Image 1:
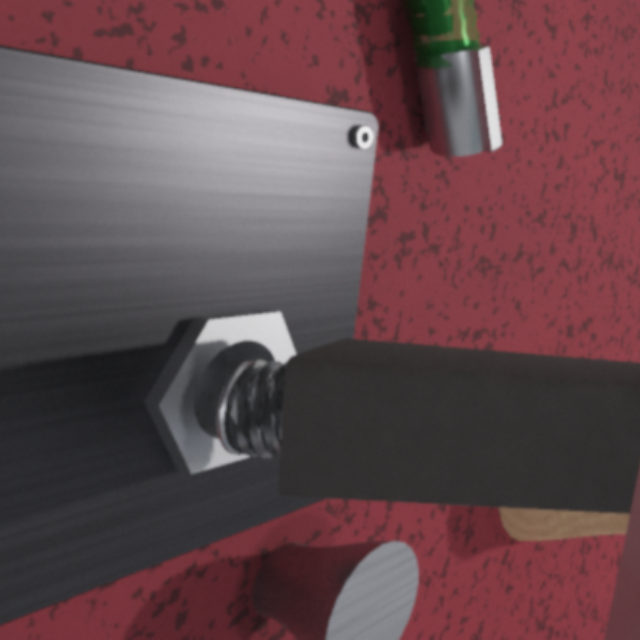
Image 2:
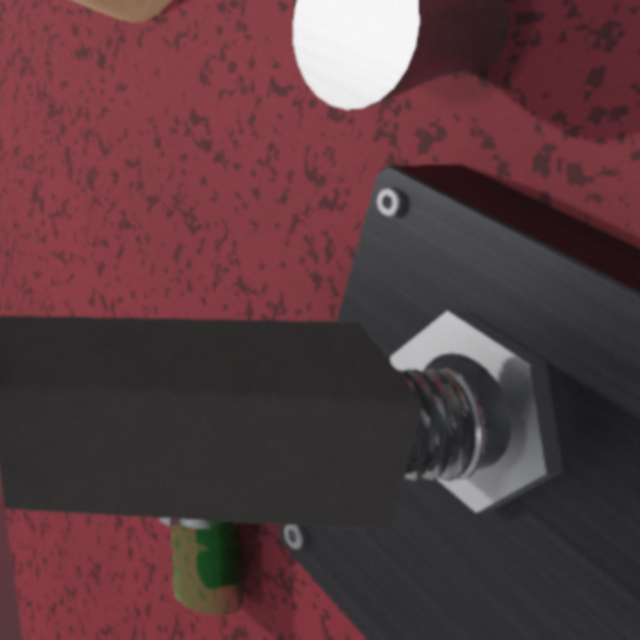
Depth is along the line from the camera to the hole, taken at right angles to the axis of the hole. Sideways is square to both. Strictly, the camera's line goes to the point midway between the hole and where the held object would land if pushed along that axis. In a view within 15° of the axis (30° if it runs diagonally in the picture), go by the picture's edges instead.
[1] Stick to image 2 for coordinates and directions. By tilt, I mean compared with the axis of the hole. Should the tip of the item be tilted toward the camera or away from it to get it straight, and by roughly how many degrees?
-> Away from the camera, 16°
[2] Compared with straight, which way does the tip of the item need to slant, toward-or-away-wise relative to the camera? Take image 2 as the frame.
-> Away from the camera
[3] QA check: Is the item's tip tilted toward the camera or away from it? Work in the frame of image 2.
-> The tip is tilted 16° toward the camera.
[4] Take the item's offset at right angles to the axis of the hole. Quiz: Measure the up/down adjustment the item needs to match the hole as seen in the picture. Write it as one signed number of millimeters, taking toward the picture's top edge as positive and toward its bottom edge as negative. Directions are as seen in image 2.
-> +1.9 mm
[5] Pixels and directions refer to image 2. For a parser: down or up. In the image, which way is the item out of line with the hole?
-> down
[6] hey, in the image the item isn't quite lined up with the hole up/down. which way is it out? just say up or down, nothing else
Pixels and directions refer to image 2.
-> down
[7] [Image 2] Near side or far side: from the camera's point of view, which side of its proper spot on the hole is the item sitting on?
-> Near side
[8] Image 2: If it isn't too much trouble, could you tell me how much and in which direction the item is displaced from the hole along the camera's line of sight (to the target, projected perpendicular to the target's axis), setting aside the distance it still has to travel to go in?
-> 3.9 mm toward the camera
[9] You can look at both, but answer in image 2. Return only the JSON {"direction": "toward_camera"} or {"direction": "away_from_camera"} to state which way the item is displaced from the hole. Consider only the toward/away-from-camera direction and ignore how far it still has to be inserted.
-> {"direction": "toward_camera"}
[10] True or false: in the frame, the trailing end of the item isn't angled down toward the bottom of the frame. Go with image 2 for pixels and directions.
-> True
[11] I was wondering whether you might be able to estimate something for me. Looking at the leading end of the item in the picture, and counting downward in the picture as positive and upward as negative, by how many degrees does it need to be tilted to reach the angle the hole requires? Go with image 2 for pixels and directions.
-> -9°
